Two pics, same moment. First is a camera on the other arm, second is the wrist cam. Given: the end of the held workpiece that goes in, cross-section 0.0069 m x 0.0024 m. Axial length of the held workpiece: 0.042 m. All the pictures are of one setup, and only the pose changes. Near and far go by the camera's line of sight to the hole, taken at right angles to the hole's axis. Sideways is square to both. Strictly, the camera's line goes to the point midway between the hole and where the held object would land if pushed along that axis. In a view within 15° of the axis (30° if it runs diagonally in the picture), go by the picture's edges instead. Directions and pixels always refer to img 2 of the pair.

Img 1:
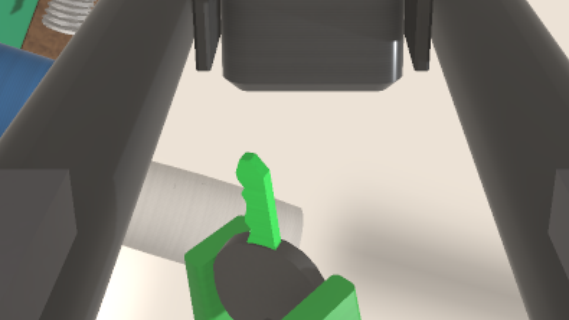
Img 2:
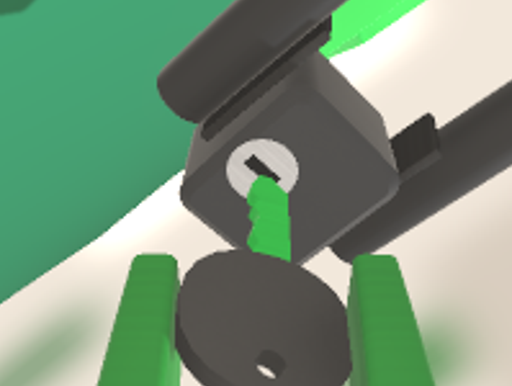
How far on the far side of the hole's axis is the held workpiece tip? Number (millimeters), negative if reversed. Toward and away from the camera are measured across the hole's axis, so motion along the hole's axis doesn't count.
-7
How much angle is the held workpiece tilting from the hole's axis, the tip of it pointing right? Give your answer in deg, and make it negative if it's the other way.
-2
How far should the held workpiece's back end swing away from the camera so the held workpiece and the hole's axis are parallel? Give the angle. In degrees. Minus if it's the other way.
-8
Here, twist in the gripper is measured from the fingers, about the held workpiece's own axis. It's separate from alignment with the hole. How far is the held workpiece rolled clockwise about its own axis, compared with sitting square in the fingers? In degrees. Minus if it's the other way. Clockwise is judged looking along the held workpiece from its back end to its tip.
+19
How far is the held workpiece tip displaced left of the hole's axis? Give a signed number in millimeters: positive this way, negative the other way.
0
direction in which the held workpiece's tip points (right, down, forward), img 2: [0.00, -0.76, 0.65]

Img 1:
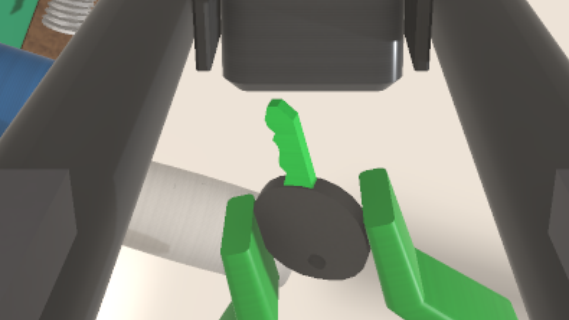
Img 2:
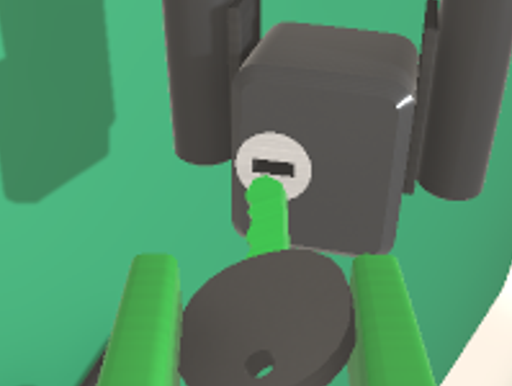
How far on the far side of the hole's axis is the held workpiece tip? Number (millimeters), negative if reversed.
-2
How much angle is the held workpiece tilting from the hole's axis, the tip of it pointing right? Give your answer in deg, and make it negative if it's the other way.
-15
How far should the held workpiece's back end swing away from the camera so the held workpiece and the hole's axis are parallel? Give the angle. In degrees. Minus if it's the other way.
-3
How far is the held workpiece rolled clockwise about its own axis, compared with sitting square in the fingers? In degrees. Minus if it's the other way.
-22
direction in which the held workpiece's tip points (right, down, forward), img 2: [0.00, -0.76, 0.65]

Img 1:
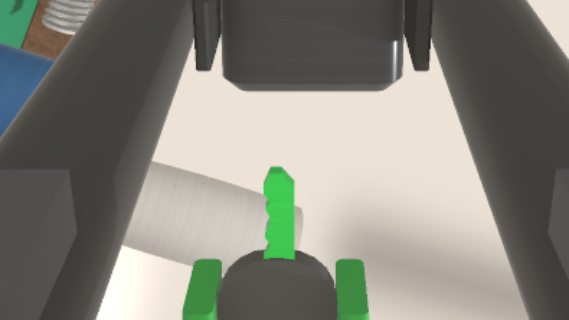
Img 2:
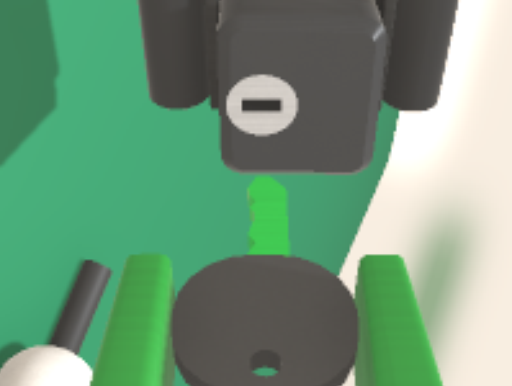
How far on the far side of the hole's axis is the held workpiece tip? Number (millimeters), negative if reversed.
0
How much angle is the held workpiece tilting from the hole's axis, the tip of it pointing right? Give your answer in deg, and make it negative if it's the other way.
0
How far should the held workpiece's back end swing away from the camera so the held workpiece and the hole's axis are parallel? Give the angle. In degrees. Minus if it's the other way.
0
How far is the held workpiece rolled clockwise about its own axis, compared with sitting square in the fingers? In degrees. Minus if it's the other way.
0
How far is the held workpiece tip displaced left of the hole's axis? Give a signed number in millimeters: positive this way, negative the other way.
0
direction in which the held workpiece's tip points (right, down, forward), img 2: [0.00, -0.76, 0.65]
